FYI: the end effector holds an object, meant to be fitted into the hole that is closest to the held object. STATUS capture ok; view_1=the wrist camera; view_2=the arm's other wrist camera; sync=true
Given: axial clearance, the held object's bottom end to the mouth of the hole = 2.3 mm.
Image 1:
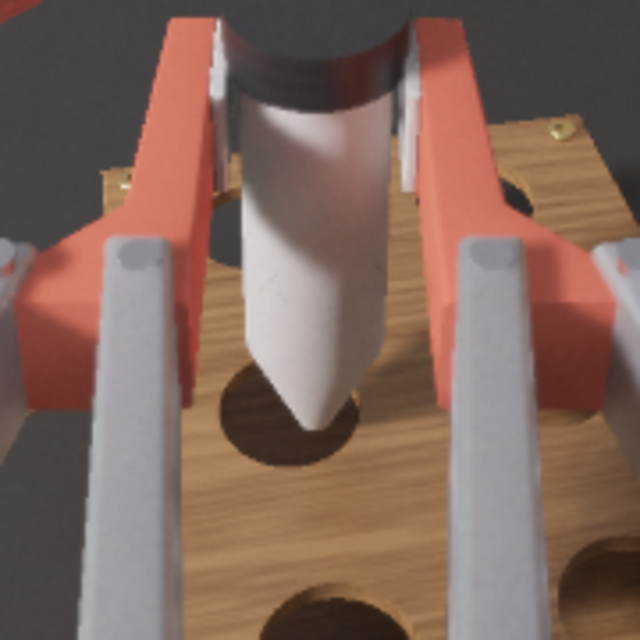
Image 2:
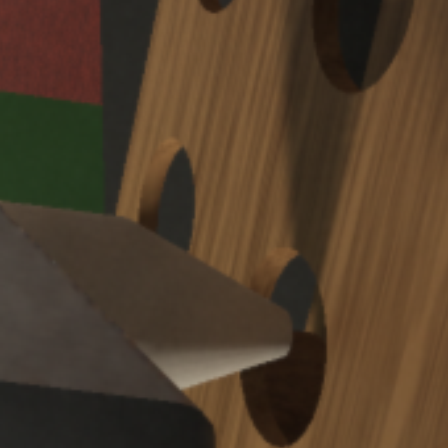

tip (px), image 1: x=315, y=416
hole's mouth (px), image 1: x=289, y=407
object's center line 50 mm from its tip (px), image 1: x=315, y=156
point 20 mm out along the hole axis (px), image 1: x=287, y=308
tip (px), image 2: x=281, y=332
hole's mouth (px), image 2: x=279, y=345
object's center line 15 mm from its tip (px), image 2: x=145, y=315
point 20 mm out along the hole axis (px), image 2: x=102, y=320
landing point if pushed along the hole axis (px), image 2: x=302, y=335
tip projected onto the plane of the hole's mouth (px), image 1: x=315, y=427
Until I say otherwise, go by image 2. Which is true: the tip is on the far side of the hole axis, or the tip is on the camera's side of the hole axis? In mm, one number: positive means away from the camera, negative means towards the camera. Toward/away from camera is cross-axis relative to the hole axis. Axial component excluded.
-5.2
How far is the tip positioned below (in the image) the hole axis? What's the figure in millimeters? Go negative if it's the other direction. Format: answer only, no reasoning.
-1.4
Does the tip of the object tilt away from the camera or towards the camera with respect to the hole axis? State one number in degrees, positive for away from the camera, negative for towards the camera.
+1.9
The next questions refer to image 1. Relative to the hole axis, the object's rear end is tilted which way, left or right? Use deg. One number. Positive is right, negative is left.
+0.3
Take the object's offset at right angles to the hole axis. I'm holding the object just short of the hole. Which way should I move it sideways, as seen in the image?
Left.
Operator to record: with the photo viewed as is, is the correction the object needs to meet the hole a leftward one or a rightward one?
Leftward
